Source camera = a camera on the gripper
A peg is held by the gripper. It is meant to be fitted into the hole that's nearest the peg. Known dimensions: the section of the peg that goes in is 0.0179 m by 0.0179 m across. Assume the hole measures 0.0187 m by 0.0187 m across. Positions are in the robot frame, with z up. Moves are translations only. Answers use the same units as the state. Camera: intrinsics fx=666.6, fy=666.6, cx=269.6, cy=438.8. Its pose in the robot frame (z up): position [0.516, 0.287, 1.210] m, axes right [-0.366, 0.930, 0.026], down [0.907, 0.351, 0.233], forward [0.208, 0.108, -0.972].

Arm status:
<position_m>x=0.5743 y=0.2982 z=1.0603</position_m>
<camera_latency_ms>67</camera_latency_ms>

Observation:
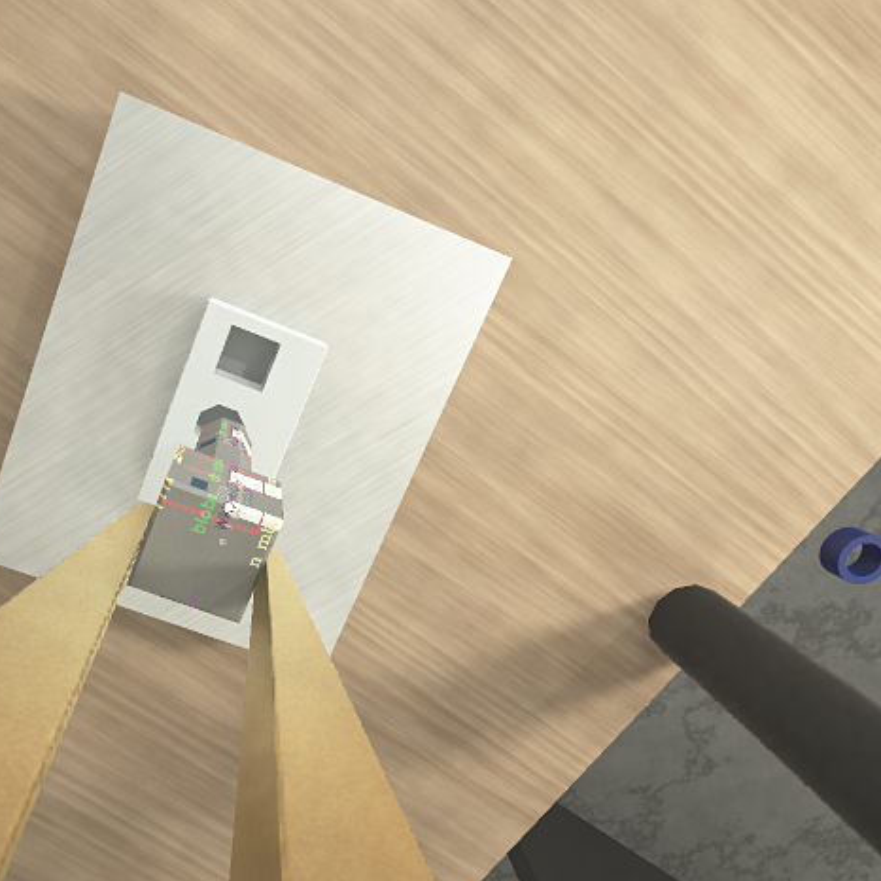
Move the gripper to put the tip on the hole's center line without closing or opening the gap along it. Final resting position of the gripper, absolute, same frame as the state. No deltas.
x=0.5757 y=0.2958 z=1.0603
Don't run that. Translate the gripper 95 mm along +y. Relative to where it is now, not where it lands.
x=0.0000 y=0.0950 z=0.0000
